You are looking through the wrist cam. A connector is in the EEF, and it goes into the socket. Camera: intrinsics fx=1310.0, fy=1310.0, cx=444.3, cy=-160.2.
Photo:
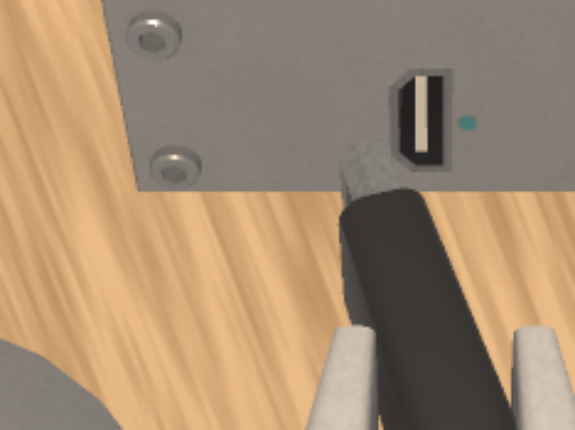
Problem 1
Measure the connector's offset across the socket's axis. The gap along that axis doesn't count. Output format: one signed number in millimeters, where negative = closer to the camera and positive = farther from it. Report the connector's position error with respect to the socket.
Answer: -2.3
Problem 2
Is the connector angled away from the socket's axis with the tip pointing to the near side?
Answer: No
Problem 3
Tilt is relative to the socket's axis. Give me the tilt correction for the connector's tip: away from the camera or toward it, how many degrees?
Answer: Toward the camera, 7°
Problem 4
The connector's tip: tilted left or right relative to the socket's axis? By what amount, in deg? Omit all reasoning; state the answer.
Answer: Left, 17°
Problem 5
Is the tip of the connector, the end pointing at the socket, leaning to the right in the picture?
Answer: No
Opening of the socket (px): [420, 122]
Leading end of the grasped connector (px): [361, 190]
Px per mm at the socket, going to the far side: 6.1
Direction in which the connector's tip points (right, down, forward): [-0.29, -0.44, 0.85]
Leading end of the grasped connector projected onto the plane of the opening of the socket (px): [367, 105]
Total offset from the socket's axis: 6.7 mm
